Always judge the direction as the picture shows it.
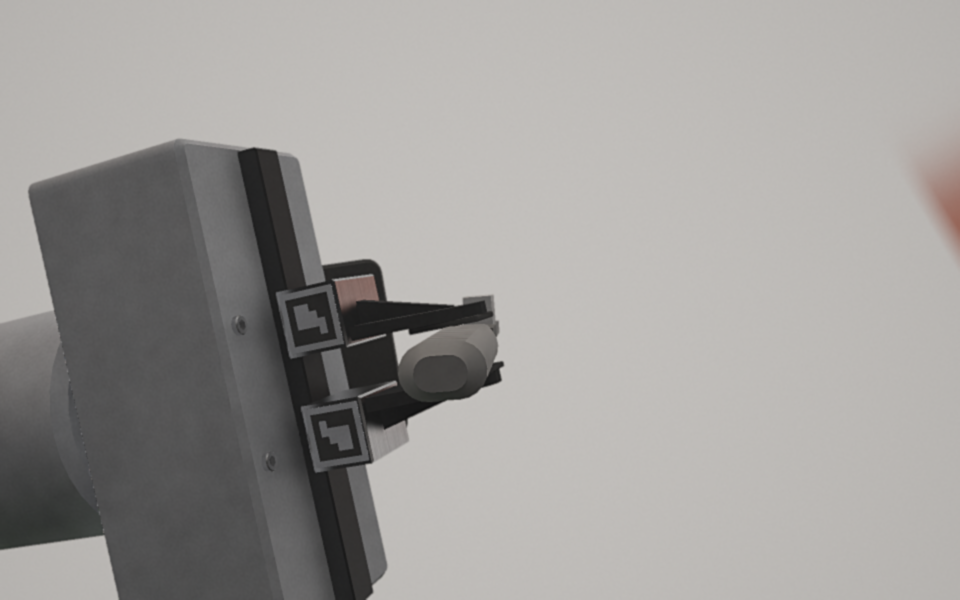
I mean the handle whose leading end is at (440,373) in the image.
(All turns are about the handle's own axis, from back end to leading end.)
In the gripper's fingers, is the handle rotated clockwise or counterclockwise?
clockwise
